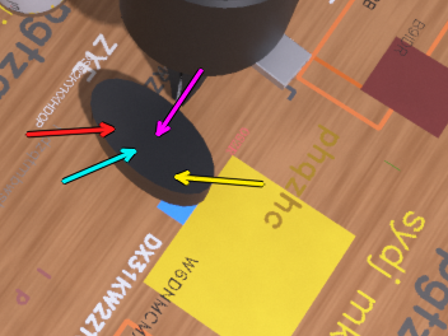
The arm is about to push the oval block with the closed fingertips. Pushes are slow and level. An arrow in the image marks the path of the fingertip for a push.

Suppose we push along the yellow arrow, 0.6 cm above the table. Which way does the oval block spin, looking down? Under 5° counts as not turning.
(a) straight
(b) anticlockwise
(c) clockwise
c
